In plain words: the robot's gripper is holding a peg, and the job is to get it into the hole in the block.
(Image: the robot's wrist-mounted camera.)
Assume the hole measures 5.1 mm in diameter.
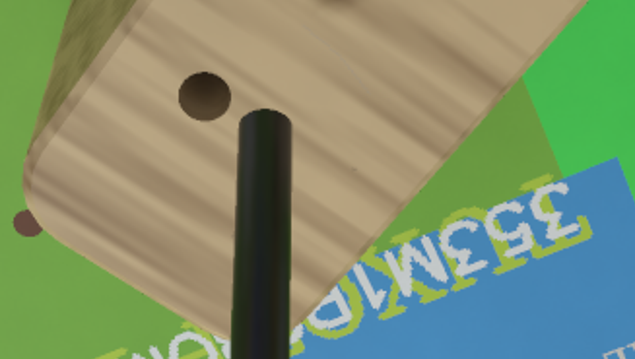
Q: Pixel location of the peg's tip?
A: (265, 125)

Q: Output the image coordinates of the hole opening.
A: (204, 96)

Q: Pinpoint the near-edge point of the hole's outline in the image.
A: (205, 72)

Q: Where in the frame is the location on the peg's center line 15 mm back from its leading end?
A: (262, 258)

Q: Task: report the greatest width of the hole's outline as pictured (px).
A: 53

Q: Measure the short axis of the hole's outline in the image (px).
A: 49

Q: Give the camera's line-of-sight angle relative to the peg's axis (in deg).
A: 47

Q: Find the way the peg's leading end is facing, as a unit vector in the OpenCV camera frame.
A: [0.02, -0.82, 0.57]

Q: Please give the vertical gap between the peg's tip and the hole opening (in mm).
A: 10.9

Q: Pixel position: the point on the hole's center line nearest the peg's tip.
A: (200, 146)

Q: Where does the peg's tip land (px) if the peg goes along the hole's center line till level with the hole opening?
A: (265, 76)

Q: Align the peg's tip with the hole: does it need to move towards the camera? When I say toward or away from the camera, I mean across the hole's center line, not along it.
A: No

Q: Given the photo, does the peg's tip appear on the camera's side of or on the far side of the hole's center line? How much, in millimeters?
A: 2.3 mm to the camera's side

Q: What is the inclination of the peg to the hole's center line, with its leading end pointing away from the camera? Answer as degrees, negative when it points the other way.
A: -22

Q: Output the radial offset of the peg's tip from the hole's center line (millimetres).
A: 6.1
